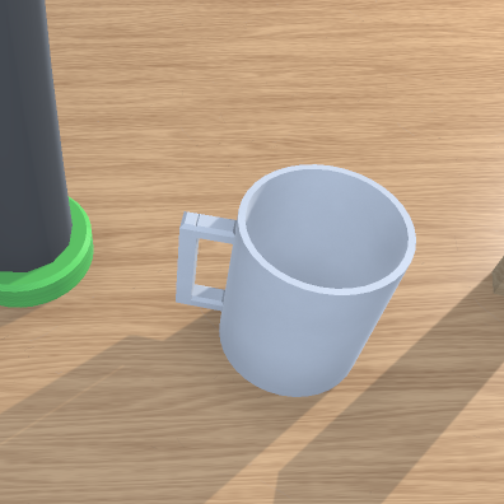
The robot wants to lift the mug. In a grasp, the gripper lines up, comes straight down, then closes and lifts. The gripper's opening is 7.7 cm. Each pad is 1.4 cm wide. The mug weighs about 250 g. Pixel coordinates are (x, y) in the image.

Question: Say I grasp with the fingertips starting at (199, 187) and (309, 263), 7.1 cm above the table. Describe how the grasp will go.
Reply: It's held firmly, and lifts cleanly.
